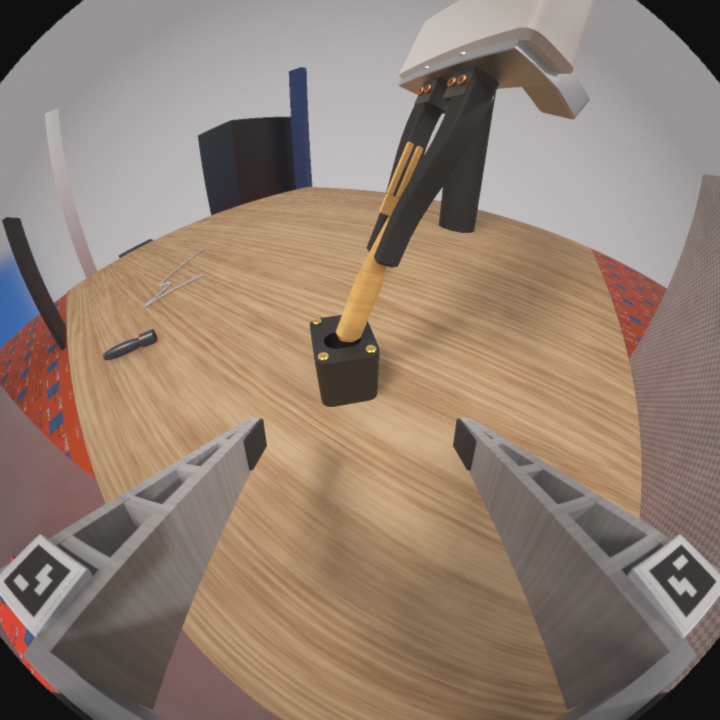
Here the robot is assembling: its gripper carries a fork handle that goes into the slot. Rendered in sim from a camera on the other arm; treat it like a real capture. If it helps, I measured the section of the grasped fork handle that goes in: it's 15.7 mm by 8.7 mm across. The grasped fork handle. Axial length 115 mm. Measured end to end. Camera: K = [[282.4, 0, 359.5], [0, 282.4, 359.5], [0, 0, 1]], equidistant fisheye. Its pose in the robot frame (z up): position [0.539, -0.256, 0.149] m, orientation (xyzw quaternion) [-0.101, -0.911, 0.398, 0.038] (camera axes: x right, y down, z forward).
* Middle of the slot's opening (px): x=342, y=339
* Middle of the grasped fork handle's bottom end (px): x=346, y=339
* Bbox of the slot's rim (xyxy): [323, 330, 361, 348]
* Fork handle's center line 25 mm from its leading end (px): x=360, y=304
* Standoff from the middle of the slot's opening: 3 mm
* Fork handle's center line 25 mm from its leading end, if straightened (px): x=344, y=303
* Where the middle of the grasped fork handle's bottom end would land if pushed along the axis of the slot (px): x=346, y=342
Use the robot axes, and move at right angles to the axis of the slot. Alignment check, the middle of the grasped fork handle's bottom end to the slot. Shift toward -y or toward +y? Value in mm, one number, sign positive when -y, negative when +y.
4
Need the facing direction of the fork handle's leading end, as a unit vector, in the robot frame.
[0.36, 0.01, -0.93]
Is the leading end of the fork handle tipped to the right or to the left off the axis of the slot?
Left
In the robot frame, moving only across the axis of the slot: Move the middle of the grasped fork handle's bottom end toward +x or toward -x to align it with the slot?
+x
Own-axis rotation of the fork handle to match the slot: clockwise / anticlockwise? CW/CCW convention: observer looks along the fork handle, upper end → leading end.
Clockwise
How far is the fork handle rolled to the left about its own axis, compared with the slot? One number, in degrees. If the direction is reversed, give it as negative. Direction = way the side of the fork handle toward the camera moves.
-7
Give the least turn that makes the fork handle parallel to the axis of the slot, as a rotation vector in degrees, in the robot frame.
[-1, 21, 0]
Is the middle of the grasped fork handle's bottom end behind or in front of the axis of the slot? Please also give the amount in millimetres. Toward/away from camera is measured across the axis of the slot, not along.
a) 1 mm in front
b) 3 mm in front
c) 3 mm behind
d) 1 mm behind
b
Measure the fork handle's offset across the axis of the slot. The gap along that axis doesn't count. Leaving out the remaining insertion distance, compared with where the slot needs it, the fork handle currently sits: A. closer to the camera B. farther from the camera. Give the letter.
A
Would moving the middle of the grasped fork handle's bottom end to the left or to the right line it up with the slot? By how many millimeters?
2 mm left
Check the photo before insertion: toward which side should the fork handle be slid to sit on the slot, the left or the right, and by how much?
The left, 2 mm
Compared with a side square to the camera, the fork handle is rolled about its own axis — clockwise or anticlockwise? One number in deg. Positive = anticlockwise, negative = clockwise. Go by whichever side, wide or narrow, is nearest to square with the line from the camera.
29
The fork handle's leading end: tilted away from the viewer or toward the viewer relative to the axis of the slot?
Toward
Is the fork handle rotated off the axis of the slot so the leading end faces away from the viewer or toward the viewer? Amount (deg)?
4° toward
